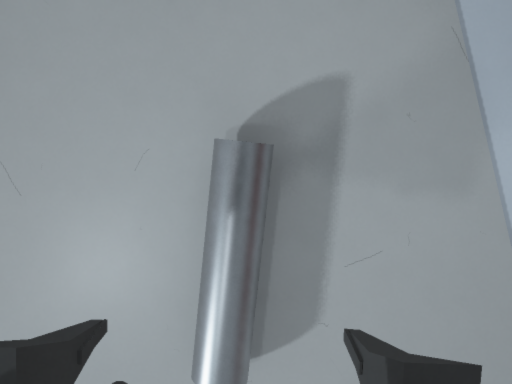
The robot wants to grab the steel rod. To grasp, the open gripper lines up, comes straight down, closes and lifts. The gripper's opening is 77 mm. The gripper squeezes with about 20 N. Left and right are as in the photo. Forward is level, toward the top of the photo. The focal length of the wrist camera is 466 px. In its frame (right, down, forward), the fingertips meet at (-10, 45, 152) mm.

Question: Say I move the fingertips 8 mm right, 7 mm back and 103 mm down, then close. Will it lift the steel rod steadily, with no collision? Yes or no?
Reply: Yes
